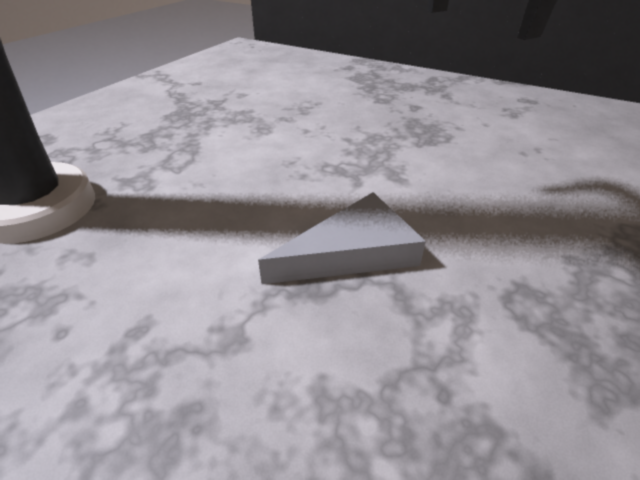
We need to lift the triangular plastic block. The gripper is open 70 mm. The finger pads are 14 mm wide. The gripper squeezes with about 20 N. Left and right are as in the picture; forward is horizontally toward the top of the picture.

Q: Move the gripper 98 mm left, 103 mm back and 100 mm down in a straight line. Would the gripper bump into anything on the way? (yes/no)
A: no
